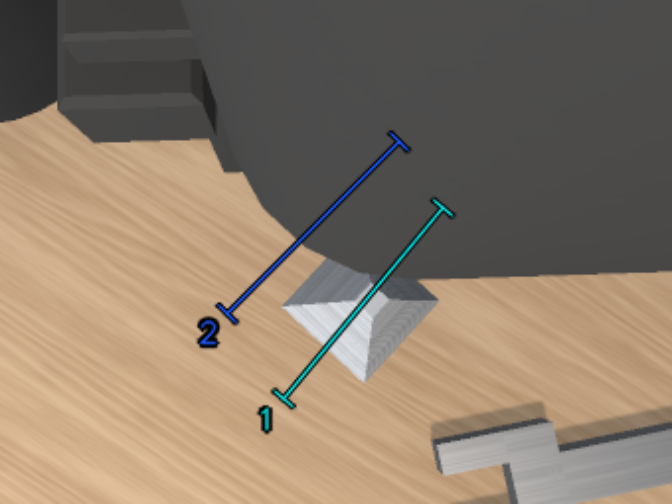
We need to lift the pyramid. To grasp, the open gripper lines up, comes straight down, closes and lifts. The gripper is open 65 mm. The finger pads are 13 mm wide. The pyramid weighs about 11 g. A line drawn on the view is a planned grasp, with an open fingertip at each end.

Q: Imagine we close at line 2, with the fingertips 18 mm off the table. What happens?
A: The fingers miss it, and close on air.
